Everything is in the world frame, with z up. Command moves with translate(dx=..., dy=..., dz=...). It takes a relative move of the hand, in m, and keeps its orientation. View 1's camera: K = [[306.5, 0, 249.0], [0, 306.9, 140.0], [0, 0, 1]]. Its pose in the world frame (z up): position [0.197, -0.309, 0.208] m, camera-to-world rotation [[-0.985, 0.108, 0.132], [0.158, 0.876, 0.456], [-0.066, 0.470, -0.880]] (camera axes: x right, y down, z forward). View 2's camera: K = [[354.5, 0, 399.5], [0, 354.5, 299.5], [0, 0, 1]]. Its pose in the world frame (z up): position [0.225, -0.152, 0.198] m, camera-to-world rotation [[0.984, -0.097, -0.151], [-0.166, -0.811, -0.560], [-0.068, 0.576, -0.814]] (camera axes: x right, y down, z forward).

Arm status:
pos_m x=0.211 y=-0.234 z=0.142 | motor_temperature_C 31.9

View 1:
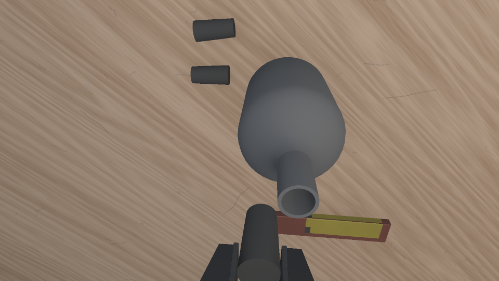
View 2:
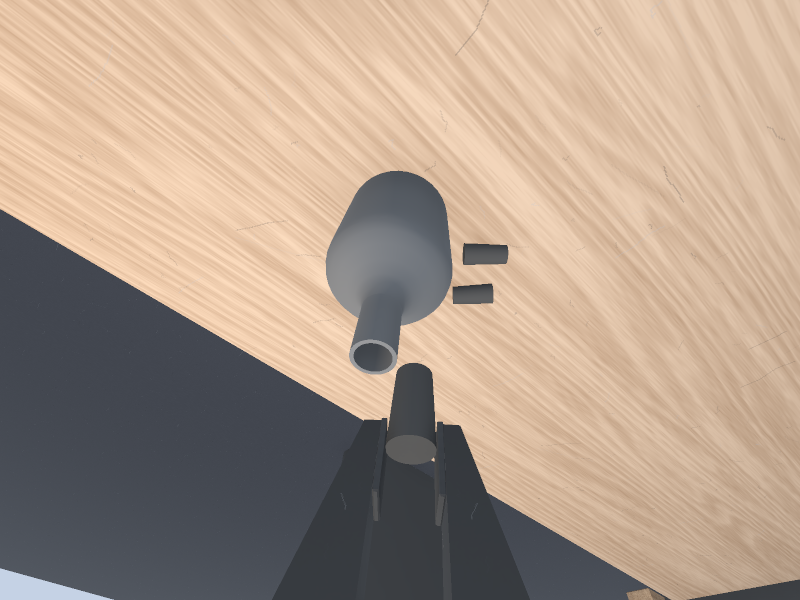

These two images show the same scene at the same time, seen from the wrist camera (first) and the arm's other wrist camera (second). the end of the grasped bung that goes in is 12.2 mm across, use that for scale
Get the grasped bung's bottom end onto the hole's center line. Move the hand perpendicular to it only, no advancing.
translate(dx=-0.014, dy=0.002, dz=0.000)
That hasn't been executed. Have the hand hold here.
translate(dx=0.000, dy=0.000, dz=0.000)
